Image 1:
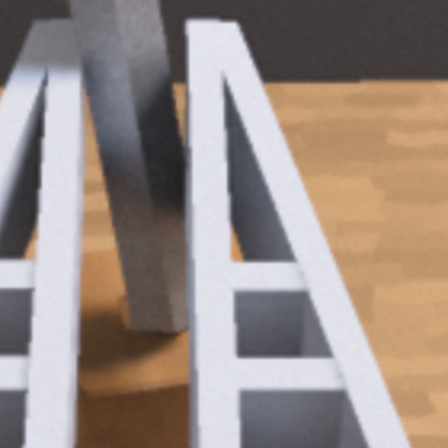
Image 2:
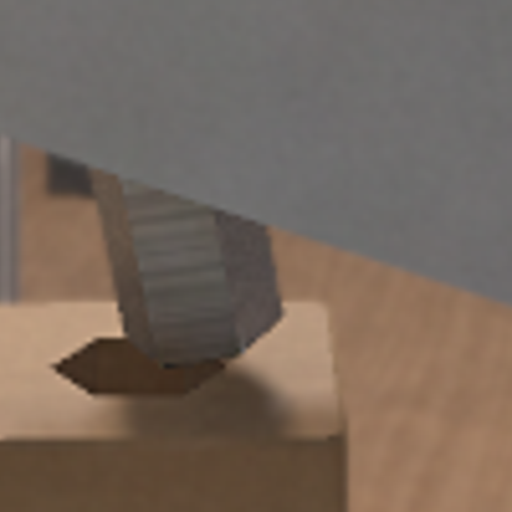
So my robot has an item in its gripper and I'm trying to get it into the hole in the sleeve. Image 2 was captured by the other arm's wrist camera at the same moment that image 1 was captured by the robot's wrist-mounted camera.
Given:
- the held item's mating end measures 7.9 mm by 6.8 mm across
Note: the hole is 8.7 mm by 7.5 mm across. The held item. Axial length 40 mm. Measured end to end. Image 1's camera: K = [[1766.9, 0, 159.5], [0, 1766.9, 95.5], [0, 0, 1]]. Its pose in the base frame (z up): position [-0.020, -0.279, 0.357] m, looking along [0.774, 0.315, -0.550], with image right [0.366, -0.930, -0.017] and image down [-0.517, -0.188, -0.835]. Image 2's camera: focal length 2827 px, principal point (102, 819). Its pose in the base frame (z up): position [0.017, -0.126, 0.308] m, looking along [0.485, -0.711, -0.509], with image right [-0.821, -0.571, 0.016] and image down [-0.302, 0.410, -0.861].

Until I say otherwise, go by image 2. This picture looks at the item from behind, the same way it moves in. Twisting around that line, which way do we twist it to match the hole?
Counterclockwise.
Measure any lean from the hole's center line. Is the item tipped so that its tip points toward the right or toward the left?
Its tip points toward the right.
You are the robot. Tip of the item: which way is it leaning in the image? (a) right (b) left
a
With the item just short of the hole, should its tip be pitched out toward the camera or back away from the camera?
Out toward the camera
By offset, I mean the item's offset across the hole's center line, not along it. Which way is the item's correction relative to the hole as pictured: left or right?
Left
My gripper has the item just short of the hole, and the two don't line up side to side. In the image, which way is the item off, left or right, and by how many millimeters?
Right, 3 mm
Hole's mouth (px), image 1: (163, 306)
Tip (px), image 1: (170, 315)
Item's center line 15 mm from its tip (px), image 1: (141, 156)
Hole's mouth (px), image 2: (139, 366)
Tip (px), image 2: (205, 335)
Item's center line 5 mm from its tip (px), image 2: (187, 241)
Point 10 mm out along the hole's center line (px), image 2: (136, 166)
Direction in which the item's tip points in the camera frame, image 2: [0.19, 0.79, 0.58]
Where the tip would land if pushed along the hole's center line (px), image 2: (205, 366)
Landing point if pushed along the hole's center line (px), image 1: (171, 329)
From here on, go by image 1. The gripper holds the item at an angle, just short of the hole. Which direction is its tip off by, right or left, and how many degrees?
Right, 8 degrees
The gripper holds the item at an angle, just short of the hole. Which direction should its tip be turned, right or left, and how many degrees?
Left, 8 degrees
